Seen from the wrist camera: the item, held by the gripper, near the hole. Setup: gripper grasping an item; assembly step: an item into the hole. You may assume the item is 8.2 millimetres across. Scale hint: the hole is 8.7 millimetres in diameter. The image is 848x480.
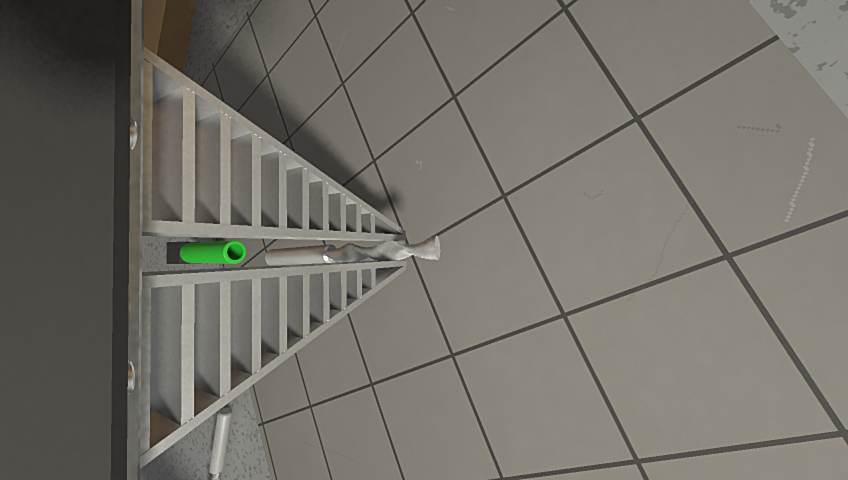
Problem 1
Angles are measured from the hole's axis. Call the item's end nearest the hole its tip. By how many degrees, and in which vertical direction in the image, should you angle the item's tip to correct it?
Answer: 2° up
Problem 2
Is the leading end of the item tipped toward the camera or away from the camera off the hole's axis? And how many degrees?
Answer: 0°
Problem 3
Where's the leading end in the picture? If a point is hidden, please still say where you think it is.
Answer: (271, 257)
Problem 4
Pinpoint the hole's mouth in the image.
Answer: (235, 251)
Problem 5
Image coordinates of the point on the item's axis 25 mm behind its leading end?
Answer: (305, 255)
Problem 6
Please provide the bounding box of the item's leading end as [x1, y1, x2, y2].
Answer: [265, 250, 277, 264]
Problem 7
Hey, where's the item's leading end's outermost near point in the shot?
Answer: (265, 257)
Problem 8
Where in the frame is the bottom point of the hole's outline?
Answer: (235, 260)
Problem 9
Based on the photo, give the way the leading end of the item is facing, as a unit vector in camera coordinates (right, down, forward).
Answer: [-0.84, 0.06, 0.53]
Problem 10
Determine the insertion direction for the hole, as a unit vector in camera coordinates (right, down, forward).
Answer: [-0.85, 0.03, 0.53]
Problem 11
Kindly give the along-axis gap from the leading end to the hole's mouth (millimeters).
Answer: 31.7
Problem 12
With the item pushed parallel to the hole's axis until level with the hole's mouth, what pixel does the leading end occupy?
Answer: (235, 257)
